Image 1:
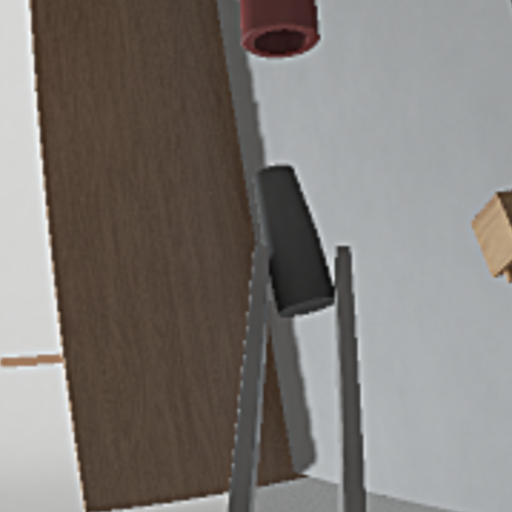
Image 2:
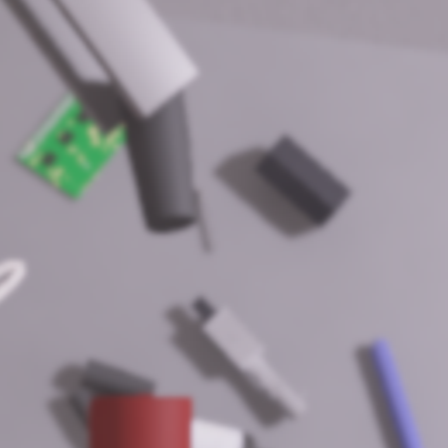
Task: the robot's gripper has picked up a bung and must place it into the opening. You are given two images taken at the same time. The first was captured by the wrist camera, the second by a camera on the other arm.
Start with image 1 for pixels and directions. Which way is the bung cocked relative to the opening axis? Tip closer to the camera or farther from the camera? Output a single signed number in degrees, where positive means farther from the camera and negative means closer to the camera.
4

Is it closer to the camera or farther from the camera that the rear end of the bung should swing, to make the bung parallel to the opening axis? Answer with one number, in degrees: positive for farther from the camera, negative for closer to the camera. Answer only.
4

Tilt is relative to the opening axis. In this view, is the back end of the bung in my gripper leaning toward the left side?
No

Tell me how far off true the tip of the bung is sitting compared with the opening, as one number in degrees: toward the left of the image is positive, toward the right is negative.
10°

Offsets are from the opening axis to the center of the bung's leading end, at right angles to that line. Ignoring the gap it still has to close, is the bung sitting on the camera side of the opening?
No

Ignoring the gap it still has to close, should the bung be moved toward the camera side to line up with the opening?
Yes

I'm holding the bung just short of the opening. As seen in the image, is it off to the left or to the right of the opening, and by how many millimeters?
To the left, 3.7 mm

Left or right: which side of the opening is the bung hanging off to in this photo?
left
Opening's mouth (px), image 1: (280, 42)
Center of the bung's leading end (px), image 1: (273, 173)
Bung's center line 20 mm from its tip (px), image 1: (295, 257)
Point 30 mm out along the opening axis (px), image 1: (290, 165)
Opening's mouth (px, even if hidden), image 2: (141, 398)
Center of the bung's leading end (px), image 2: (170, 224)
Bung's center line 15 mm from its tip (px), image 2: (158, 147)
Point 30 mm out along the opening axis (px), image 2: (140, 228)
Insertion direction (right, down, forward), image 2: [-0.01, 0.96, -0.29]
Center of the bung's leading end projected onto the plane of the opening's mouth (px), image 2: (172, 397)
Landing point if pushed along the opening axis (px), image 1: (265, 51)
